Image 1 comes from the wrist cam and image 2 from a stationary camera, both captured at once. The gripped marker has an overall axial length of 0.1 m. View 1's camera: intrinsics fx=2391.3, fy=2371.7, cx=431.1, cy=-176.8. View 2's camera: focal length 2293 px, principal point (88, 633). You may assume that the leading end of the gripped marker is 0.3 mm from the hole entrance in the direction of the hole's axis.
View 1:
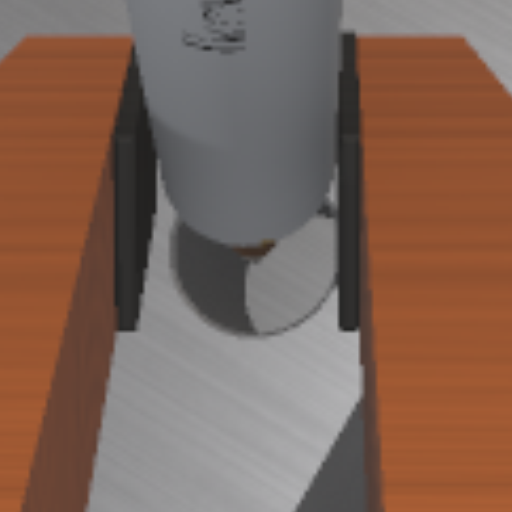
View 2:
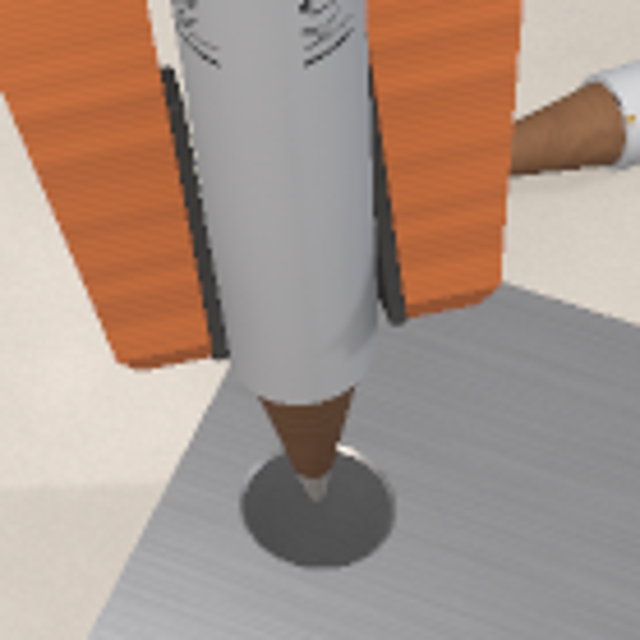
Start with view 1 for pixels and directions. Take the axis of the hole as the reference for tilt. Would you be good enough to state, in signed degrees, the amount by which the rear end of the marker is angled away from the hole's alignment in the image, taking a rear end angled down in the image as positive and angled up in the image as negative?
-8°
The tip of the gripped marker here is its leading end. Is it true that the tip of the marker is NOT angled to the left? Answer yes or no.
no
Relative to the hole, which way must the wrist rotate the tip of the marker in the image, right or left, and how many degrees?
Right, 9 degrees
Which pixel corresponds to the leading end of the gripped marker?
(255, 256)
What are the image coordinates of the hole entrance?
(255, 248)
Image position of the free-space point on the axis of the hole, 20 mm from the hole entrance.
(207, 215)
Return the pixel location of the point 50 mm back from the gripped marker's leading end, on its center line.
(239, 54)
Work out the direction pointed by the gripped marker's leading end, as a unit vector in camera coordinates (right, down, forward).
[-0.05, 0.41, 0.91]
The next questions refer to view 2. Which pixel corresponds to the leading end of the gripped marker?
(316, 496)
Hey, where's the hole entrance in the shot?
(318, 504)
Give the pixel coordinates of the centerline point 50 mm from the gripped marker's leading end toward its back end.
(284, 167)
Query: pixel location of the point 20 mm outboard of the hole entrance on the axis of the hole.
(338, 361)
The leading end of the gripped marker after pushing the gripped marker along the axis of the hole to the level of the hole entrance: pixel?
(316, 497)
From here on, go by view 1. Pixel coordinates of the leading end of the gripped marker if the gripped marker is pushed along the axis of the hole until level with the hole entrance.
(255, 257)
